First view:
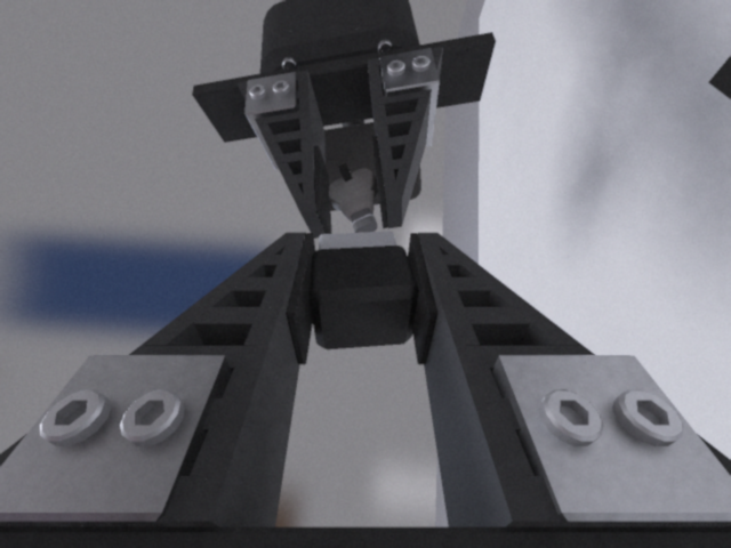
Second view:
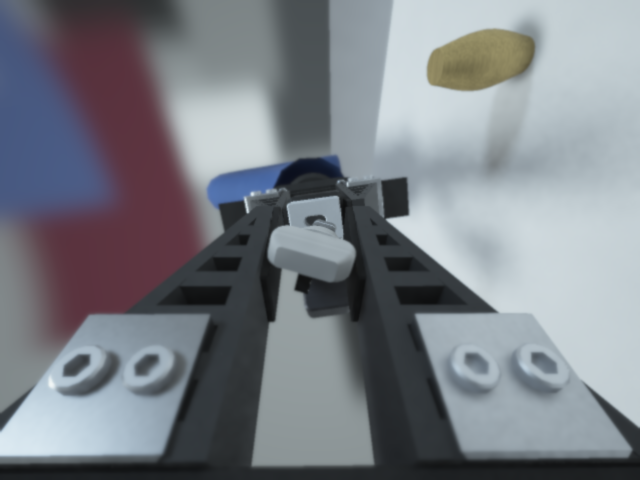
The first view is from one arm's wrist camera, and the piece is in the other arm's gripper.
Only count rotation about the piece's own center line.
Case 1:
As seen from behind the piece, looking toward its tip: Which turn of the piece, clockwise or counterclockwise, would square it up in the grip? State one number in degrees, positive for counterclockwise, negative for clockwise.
14
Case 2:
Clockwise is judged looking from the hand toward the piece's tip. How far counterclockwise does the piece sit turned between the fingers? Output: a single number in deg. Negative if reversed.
-14
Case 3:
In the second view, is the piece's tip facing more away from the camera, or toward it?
Away
